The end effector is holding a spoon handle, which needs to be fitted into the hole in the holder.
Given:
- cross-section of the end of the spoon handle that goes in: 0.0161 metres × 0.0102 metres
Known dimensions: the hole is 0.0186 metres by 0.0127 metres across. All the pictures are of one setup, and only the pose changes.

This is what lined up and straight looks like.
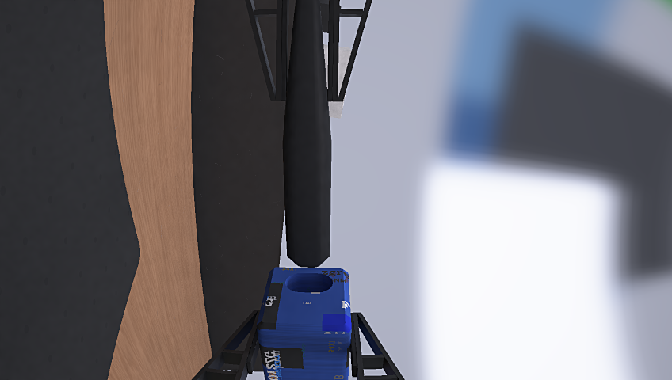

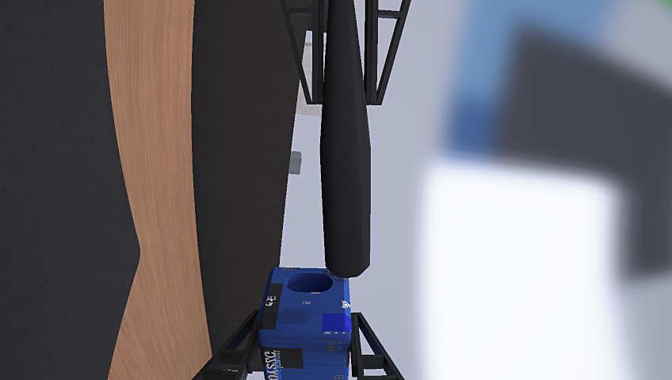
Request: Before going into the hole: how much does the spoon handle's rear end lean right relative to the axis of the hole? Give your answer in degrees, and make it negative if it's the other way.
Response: -3

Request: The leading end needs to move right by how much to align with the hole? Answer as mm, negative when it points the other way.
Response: -14.6

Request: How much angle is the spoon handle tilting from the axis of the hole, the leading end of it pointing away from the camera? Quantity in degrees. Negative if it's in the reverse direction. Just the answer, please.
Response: -2

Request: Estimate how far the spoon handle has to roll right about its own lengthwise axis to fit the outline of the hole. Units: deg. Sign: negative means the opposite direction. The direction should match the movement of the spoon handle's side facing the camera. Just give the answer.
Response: -4

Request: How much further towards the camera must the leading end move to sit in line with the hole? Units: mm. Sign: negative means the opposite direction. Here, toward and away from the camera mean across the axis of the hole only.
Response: -6.4
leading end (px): (347,273)
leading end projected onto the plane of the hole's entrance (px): (347,292)

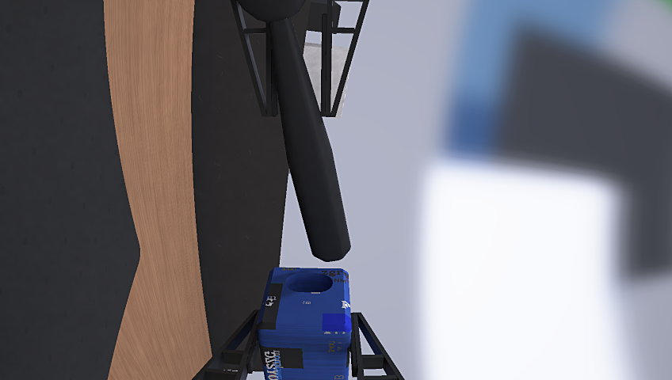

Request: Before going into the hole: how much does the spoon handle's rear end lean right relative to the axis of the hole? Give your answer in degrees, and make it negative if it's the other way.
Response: -11

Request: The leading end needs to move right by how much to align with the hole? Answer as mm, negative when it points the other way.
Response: -9.6

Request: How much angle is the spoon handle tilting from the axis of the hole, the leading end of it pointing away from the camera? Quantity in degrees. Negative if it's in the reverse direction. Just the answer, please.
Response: 6

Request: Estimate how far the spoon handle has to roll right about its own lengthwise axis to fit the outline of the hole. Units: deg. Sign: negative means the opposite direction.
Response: 0

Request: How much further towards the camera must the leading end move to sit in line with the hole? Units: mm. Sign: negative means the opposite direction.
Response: 11.3
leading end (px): (333,256)
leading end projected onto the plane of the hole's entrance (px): (332,266)

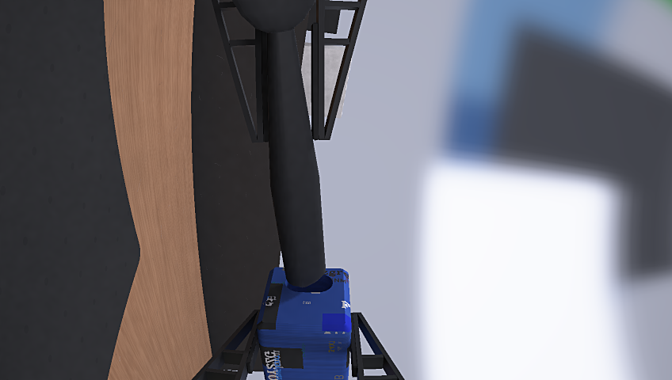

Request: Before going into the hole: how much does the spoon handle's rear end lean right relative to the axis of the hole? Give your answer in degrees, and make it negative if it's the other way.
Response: -4

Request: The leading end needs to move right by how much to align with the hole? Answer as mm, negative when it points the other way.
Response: 0.8

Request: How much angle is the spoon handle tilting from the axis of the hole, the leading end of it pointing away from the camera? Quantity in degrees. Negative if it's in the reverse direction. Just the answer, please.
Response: 13

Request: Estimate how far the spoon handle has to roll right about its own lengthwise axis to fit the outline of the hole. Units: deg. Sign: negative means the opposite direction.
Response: -34

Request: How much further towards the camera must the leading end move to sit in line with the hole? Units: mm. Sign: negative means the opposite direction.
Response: 0.4
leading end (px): (306,279)
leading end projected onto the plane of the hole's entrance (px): (306,281)

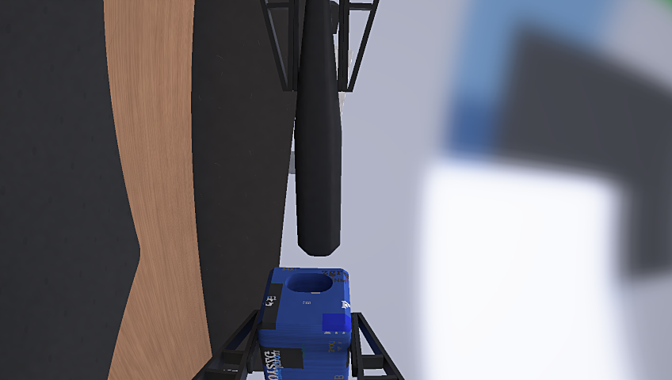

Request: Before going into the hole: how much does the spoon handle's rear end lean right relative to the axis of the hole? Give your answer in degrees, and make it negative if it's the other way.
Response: -1

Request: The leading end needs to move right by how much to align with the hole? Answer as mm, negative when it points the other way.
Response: -4.0

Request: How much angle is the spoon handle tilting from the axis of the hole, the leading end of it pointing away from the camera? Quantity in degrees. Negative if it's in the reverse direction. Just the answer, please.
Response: -1

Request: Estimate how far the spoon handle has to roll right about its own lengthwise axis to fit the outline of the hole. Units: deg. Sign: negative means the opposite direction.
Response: 1

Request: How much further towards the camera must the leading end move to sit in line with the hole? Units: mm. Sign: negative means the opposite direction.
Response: 3.5
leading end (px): (319,252)
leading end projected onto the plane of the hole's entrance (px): (319,277)

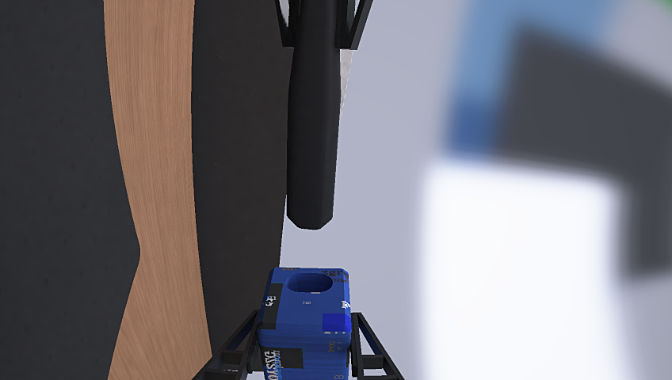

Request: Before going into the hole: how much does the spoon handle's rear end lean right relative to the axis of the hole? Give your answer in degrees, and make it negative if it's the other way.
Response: 2

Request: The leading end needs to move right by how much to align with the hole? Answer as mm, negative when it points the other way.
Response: -0.4

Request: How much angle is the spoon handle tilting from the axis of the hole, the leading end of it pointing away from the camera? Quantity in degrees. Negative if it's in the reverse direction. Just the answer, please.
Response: 4

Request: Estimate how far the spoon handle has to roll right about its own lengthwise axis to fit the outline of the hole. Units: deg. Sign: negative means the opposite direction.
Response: 5

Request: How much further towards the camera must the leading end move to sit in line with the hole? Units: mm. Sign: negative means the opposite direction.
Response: -1.7
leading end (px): (309,224)
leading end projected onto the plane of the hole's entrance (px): (310,284)

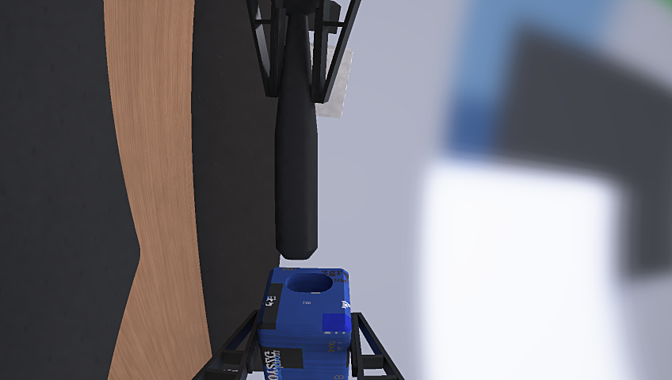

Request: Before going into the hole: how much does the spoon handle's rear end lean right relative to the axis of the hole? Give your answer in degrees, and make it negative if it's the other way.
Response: 1

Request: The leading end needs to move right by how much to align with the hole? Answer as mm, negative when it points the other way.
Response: 4.4

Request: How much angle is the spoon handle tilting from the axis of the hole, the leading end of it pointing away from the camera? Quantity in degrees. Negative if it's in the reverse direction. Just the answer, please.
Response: -17

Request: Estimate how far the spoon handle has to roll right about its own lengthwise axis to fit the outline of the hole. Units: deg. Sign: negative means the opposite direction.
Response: 0

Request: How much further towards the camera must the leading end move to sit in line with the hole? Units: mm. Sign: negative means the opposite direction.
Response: 3.3
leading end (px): (296,257)
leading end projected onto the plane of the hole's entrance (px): (297,277)

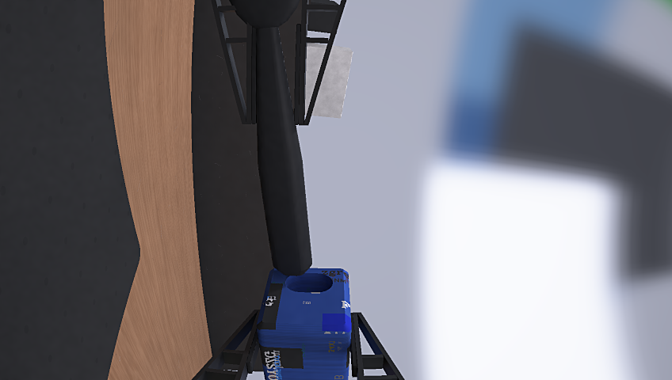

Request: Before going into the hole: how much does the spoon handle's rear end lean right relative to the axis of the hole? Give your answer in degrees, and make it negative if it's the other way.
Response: -4

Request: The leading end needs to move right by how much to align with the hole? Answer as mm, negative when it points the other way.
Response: 6.0

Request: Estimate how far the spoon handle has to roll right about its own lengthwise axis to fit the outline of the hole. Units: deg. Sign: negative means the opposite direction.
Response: 8

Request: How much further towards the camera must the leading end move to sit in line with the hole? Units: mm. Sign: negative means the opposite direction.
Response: 7.1
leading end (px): (293,271)
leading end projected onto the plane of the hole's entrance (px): (293,272)
